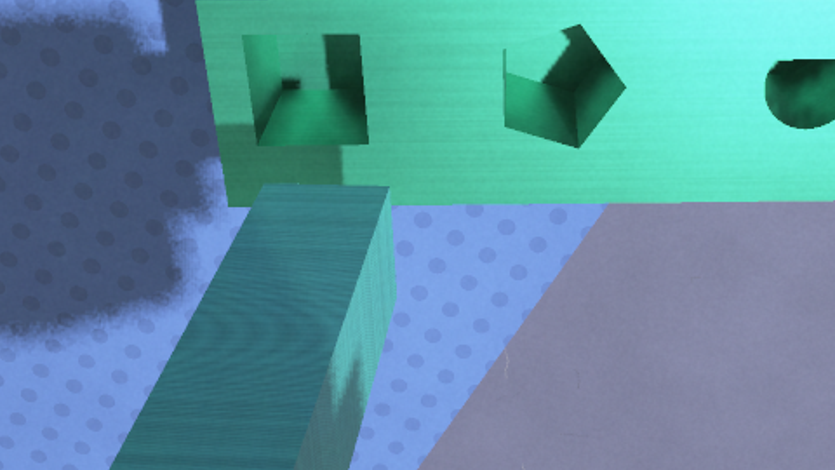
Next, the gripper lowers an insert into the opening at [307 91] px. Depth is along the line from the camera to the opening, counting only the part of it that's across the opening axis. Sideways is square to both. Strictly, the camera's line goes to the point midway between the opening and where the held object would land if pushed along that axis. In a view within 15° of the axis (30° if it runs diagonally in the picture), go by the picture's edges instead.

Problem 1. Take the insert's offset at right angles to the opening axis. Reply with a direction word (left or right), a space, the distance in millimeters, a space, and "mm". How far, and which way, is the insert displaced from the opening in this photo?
right 13.0 mm

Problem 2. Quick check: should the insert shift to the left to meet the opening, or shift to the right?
It should shift to the left.

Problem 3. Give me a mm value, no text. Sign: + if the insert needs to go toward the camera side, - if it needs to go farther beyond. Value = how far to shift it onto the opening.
11.4

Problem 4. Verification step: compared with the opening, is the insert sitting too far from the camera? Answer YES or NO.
YES

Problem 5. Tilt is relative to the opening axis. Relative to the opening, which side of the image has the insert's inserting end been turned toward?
Right

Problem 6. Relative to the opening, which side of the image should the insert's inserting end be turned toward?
Left
